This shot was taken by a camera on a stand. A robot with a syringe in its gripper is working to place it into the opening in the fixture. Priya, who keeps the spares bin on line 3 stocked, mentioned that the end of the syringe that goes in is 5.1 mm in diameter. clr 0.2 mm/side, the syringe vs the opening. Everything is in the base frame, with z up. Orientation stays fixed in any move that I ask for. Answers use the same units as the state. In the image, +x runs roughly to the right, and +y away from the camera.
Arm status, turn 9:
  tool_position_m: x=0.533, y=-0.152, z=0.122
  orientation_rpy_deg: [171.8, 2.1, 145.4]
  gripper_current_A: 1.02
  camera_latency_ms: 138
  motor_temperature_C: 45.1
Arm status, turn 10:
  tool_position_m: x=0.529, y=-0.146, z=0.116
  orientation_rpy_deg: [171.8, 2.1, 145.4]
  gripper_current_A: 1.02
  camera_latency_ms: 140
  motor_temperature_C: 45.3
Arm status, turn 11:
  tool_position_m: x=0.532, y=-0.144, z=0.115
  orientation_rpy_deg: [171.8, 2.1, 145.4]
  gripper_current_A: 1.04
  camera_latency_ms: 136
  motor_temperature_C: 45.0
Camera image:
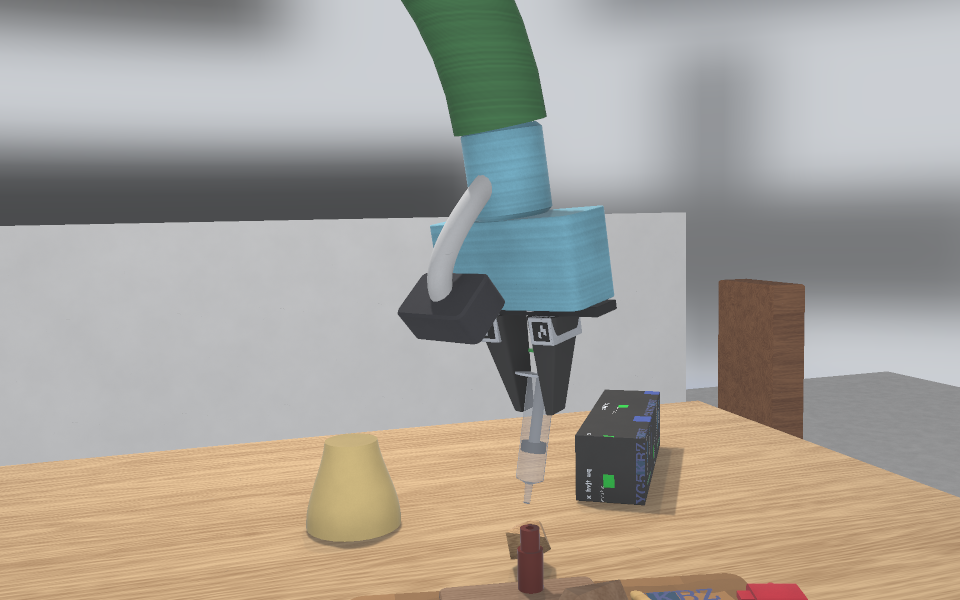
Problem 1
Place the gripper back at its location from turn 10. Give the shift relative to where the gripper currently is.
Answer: x=-0.003, y=-0.002, z=0.001

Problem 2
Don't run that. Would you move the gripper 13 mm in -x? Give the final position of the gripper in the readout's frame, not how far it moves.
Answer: x=0.519, y=-0.144, z=0.115
